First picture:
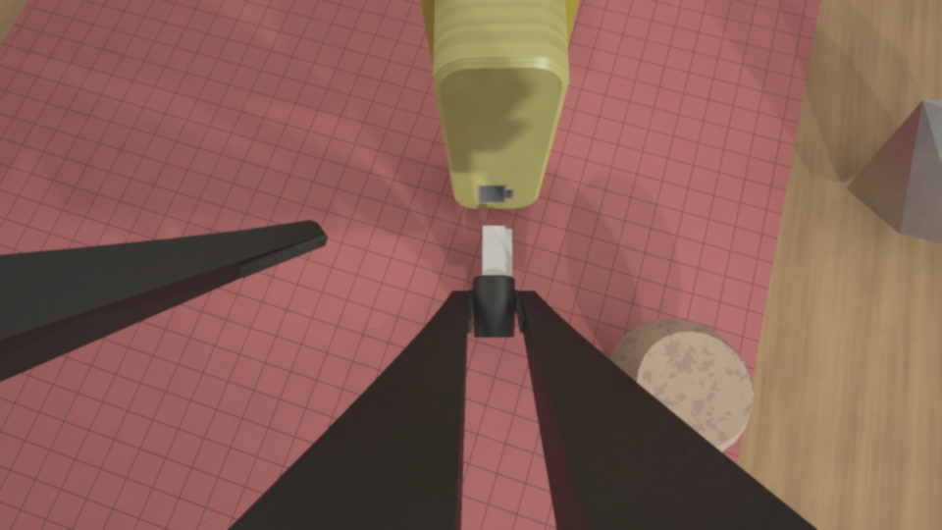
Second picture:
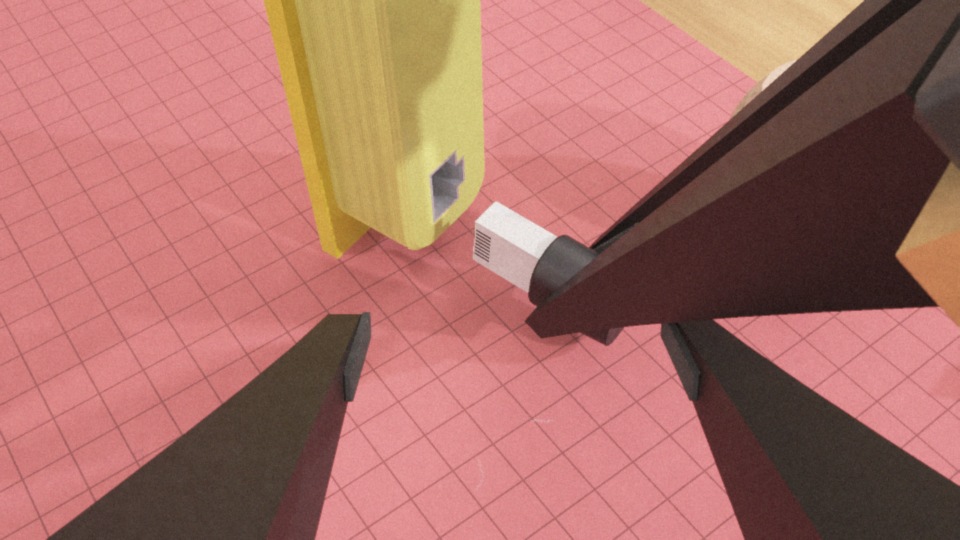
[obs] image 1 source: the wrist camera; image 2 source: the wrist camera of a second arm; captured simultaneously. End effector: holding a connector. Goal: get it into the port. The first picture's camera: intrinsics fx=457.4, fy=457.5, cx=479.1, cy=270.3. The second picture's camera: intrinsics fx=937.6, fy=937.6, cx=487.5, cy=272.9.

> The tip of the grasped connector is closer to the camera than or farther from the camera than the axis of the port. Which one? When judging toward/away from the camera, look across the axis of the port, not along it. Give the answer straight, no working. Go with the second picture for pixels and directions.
farther

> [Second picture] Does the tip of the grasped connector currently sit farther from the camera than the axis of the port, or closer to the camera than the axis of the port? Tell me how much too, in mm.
farther, 6.1 mm

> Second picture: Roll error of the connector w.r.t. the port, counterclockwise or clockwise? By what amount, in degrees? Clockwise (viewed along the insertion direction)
clockwise, 1°

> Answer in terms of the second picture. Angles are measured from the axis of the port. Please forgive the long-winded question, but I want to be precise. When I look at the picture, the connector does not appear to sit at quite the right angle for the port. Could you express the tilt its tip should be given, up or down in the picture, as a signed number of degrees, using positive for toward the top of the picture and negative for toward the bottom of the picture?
-2°

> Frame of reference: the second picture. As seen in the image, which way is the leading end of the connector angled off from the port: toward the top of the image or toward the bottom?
top

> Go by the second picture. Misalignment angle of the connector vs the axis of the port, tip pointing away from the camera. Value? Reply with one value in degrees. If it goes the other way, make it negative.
-3

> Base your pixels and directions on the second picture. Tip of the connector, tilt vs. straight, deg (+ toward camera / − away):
3°
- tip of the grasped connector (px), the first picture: (493, 230)
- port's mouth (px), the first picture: (491, 194)
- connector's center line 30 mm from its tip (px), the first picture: (493, 328)
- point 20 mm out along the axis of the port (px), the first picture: (492, 259)
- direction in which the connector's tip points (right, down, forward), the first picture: [0.00, -0.99, 0.16]
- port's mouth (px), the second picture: (444, 187)
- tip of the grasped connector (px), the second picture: (483, 230)
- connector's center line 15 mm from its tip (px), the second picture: (546, 267)
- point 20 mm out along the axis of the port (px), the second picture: (529, 231)
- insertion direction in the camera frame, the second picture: [-0.81, -0.45, 0.38]
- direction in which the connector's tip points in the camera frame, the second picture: [-0.81, -0.49, 0.33]
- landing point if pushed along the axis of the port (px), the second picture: (447, 211)
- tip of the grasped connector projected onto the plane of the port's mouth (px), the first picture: (493, 203)
